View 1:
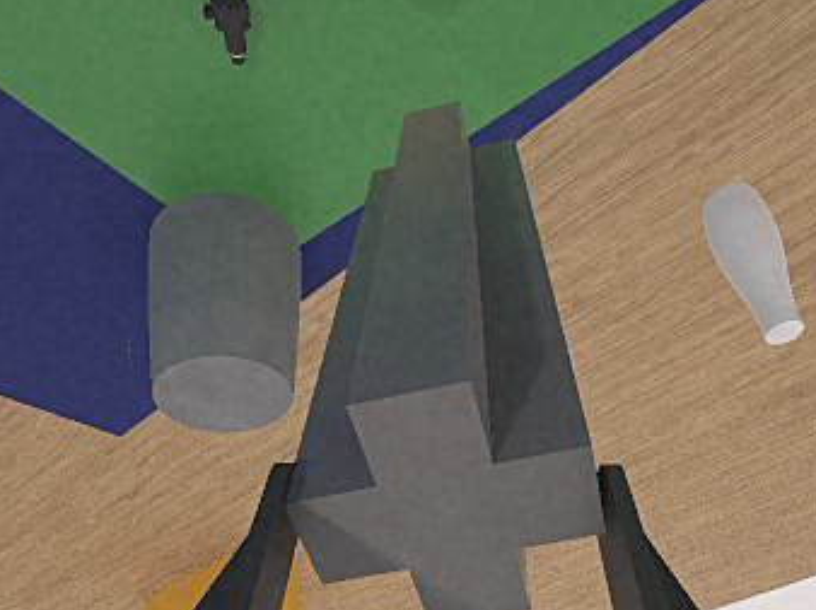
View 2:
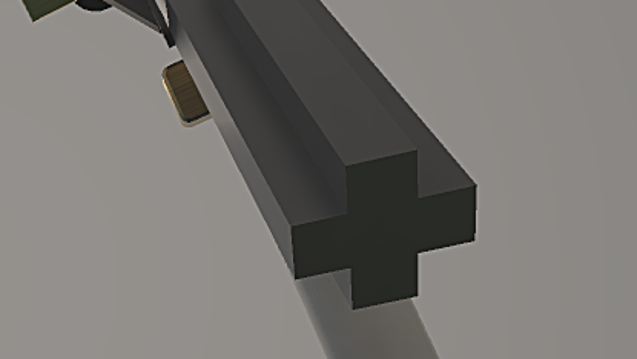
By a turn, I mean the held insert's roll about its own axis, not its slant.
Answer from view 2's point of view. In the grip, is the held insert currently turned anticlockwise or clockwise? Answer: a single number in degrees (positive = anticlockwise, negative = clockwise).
-14

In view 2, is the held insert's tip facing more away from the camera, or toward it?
Toward

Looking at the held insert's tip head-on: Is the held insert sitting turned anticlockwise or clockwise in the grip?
Clockwise

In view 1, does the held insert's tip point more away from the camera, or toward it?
Away
